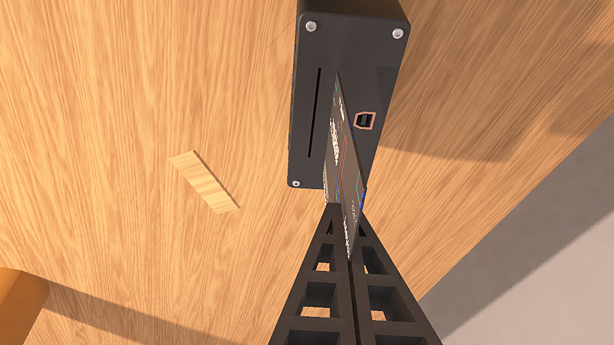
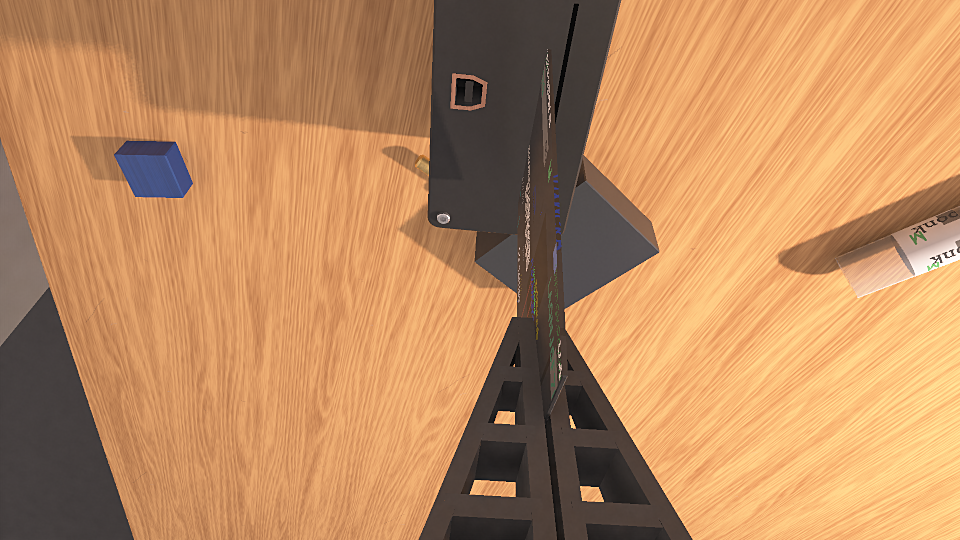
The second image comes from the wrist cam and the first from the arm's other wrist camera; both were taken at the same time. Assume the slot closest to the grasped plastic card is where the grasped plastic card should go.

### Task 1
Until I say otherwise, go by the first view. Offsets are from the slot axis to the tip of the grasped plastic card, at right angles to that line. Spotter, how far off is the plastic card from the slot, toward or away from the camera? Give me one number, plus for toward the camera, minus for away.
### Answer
+3 mm

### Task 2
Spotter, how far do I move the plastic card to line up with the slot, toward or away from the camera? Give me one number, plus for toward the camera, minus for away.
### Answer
-3 mm

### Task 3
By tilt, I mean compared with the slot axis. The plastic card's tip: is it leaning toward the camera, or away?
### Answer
away

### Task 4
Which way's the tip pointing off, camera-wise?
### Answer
Away from the camera.

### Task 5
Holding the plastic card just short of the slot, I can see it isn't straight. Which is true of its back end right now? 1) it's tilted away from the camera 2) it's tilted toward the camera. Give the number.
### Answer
2

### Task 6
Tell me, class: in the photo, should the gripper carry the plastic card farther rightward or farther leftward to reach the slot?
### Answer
It should carry it farther leftward.

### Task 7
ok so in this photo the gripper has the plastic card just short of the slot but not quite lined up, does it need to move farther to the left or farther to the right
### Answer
farther to the left

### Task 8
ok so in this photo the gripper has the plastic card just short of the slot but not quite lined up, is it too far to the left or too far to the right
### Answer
too far to the right
